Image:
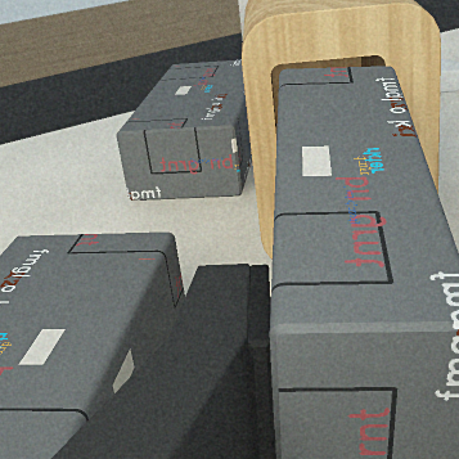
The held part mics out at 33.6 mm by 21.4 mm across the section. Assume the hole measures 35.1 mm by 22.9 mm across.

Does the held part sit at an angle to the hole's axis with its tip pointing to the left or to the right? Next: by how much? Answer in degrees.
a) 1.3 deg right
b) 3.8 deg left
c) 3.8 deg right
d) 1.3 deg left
c

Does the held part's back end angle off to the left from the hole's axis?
yes

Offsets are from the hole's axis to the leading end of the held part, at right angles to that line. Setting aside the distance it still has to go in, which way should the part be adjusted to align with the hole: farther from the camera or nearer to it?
Farther

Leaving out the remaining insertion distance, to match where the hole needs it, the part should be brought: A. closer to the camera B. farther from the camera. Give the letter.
B

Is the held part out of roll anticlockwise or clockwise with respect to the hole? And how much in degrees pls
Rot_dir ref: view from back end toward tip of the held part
clockwise, 3.0 deg

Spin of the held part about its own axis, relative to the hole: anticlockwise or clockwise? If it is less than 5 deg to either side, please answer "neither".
neither

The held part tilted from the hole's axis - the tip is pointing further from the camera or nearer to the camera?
nearer

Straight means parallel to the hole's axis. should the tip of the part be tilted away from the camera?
yes
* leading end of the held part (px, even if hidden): [335, 148]
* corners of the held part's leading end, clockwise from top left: [282, 71], [391, 68], [383, 217], [287, 219]
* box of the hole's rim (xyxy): [269, 54, 388, 223]
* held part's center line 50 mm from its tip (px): [355, 309]
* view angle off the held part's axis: 26.4 deg
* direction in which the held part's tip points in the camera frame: [0.02, -0.54, 0.84]
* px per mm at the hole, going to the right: 4.8
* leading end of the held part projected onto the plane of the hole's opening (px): [331, 133]
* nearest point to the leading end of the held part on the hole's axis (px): [336, 158]
